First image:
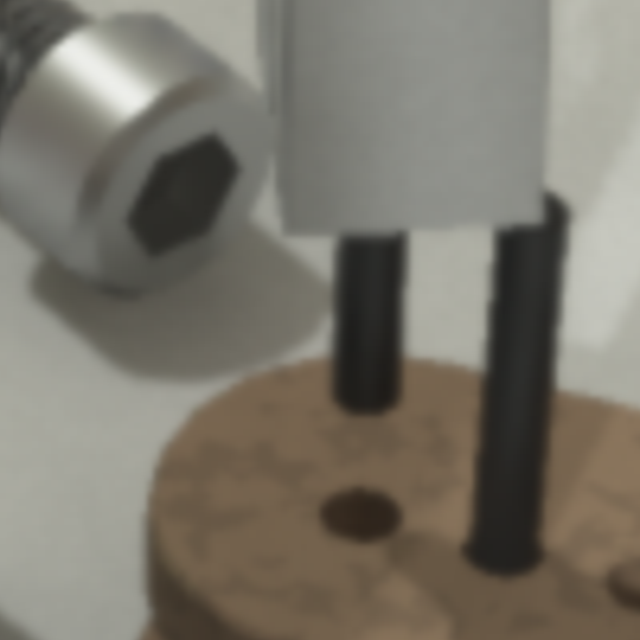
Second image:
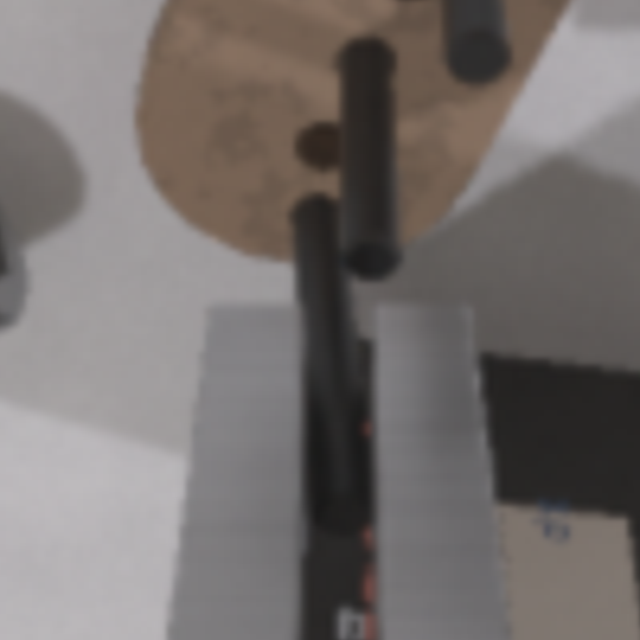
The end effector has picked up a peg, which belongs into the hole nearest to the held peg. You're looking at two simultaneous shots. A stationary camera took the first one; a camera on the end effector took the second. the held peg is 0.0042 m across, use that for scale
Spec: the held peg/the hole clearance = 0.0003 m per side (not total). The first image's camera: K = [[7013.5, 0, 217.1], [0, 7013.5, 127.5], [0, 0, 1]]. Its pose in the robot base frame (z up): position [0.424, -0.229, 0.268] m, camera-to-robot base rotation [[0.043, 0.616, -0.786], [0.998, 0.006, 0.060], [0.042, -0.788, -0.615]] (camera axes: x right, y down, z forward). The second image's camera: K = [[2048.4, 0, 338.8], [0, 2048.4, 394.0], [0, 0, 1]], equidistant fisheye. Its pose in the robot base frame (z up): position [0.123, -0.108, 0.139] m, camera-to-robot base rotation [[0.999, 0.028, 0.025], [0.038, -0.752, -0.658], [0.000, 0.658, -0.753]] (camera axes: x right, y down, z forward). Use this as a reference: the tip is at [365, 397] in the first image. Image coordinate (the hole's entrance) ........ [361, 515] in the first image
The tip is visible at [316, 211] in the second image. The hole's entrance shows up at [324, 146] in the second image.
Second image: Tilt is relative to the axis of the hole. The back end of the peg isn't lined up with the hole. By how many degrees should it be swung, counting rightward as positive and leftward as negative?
-4°
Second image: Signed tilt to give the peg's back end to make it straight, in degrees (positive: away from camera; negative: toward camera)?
-2°
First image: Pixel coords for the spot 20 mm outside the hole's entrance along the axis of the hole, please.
[381, 240]
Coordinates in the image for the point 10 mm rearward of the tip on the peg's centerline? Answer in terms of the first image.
[371, 266]
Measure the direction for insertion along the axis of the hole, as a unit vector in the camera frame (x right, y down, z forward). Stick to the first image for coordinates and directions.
[-0.04, 0.79, 0.61]
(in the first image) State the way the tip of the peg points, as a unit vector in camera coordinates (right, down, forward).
[-0.02, 0.74, 0.67]
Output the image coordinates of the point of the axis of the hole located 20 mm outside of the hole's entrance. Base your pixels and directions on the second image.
[322, 307]
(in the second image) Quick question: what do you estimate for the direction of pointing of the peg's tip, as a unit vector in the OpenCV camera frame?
[-0.07, -0.68, 0.73]
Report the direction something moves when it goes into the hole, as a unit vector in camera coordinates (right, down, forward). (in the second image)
[0.00, -0.66, 0.75]
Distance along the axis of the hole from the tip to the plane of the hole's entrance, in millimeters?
8 mm
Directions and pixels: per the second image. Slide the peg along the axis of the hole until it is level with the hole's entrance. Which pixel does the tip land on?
[317, 148]
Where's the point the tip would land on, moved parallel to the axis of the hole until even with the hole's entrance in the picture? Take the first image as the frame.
[357, 509]
